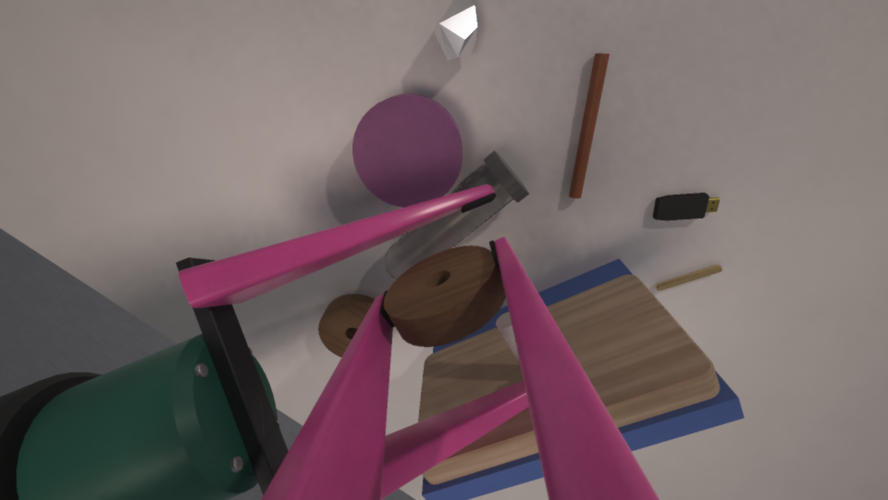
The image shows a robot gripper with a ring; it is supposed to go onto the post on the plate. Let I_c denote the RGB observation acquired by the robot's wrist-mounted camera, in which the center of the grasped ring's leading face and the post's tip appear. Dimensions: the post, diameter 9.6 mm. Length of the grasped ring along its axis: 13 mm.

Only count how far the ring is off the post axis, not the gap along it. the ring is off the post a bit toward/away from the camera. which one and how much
toward, 3.0 mm

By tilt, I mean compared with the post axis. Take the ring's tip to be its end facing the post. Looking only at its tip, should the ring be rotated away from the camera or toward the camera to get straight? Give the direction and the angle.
Toward the camera, 2°

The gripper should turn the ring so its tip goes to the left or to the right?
So the tip goes to the right.

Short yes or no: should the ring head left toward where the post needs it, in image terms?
No

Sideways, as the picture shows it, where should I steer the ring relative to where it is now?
Further right
